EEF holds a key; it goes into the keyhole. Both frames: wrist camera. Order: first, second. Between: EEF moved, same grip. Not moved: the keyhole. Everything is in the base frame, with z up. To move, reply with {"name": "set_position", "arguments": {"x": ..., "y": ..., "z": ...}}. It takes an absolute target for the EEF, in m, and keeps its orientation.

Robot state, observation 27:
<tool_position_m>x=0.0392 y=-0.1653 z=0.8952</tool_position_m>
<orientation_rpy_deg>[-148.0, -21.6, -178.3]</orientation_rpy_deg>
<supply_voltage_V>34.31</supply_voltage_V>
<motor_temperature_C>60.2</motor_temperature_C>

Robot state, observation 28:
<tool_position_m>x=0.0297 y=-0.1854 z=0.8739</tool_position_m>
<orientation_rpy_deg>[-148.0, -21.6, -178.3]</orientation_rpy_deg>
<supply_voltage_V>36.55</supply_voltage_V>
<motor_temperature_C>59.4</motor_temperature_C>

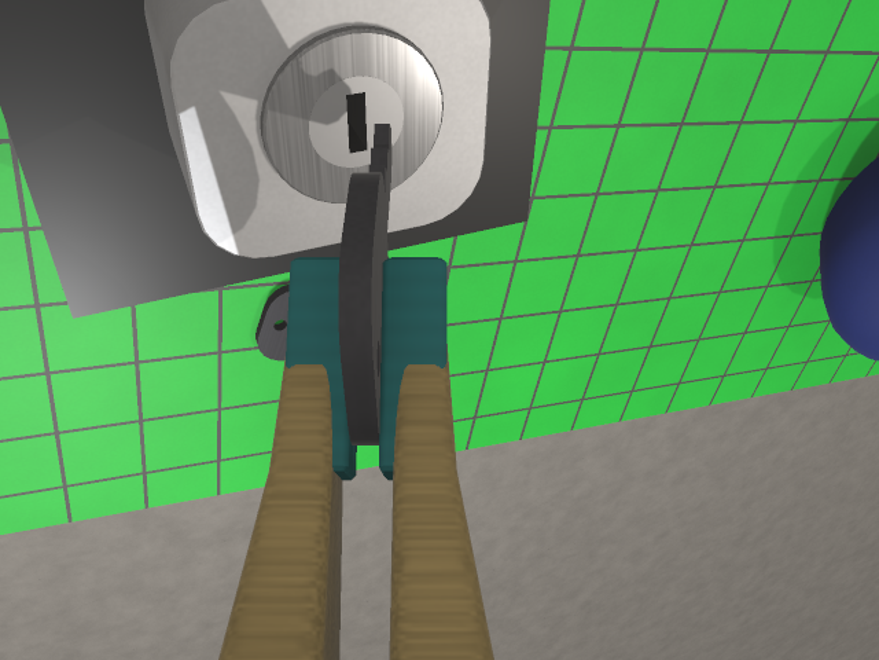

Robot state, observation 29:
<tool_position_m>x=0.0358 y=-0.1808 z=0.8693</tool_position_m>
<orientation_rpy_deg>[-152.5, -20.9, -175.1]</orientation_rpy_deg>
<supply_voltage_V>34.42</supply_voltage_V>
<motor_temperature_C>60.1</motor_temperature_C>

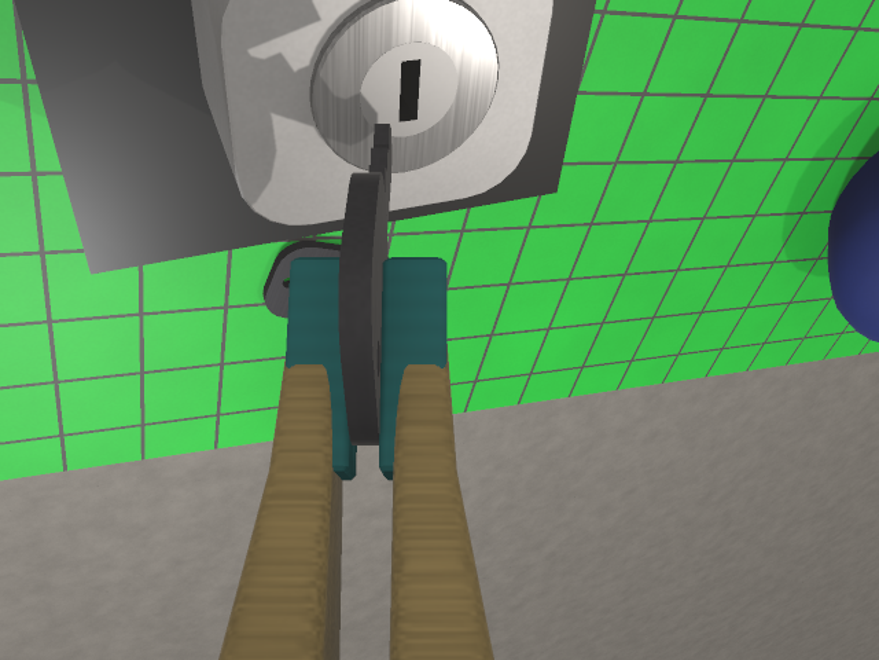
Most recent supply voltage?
34.42 V

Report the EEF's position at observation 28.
x=0.0297 y=-0.1854 z=0.8739
